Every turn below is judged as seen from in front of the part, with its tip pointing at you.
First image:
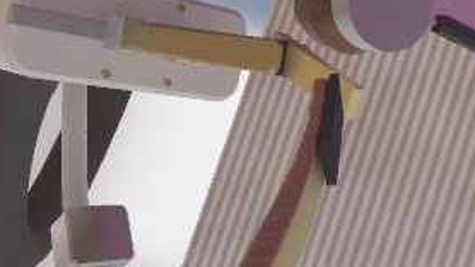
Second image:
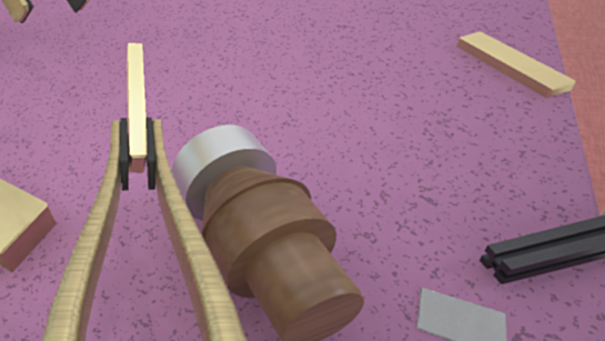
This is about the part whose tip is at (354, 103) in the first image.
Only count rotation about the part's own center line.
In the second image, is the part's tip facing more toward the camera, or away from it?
away
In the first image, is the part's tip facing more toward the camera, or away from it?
toward
